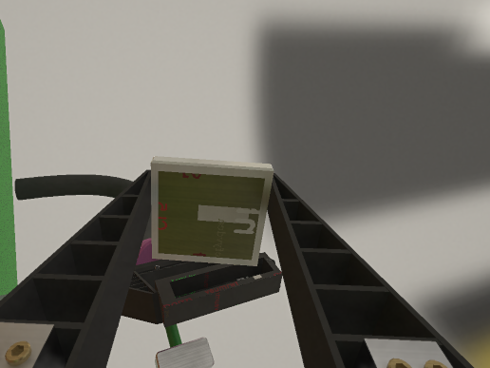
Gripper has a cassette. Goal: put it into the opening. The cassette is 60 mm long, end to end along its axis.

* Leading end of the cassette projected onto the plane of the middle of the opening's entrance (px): (203, 281)
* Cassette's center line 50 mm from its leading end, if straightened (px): (208, 181)
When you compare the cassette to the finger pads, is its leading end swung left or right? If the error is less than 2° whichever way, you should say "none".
Left
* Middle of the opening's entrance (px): (223, 276)
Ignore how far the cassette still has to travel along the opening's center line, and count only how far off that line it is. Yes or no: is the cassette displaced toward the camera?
Yes
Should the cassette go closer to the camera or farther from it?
Farther
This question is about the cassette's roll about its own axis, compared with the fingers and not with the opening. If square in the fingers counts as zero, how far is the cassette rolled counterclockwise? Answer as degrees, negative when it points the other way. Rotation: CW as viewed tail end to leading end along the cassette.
0
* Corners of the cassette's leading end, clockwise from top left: (155, 252), (253, 259), (255, 266), (153, 258)
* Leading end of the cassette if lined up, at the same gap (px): (225, 253)
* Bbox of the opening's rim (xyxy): [169, 257, 274, 298]
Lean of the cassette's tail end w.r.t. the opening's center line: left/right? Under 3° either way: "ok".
ok
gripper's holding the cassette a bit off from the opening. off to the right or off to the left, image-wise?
to the left
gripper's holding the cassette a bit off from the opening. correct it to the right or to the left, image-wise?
to the right
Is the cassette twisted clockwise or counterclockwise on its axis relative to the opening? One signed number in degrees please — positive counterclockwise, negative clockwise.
-24
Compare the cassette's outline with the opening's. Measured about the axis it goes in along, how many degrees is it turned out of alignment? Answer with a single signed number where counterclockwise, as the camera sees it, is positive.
-24 degrees
